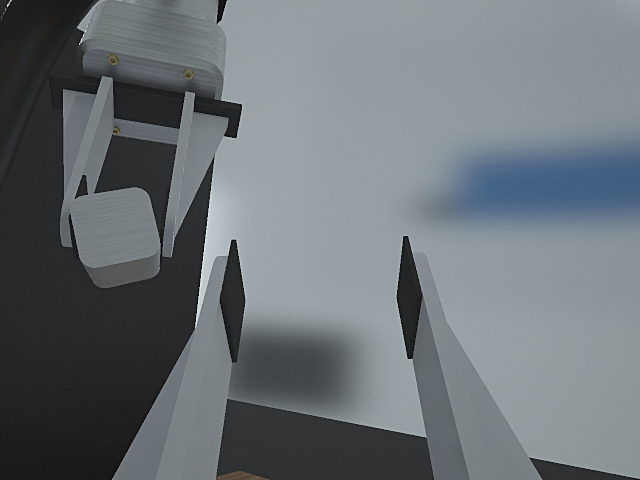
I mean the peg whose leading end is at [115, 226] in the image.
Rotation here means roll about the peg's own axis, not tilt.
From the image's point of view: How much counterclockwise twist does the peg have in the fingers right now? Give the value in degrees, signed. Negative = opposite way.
19
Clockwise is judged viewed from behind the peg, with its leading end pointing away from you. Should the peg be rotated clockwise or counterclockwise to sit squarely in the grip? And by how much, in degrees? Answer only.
19° counterclockwise
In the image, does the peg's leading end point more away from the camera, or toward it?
Toward
